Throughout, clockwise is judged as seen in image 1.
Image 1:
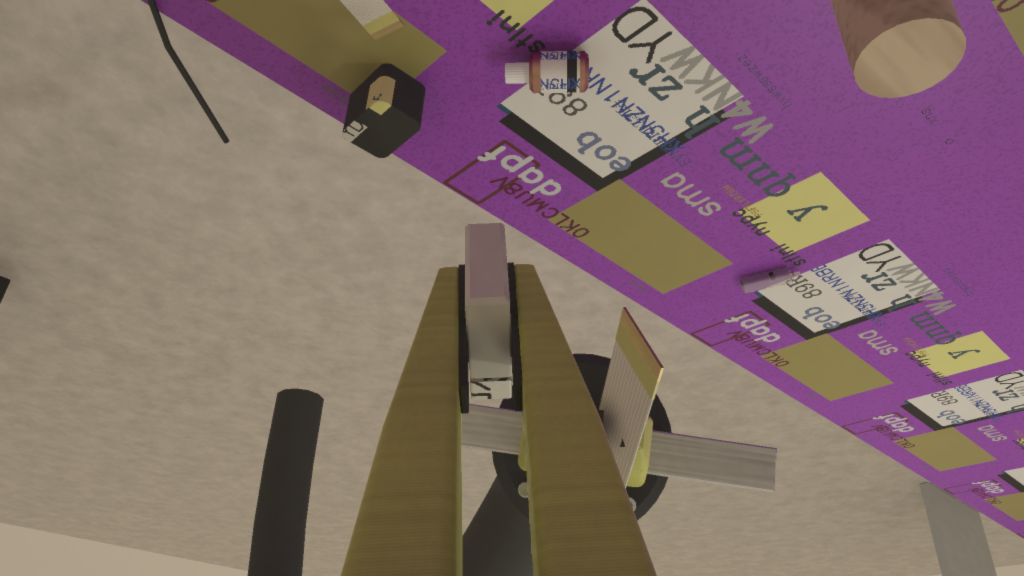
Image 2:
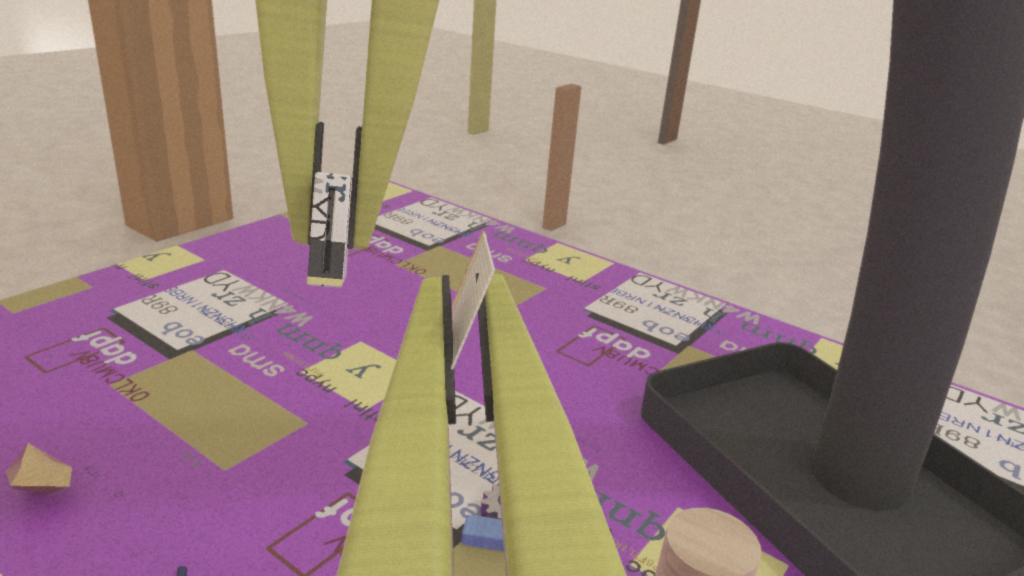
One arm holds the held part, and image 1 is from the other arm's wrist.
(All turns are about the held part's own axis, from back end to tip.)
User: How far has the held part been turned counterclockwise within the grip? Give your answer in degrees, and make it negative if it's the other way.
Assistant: 26
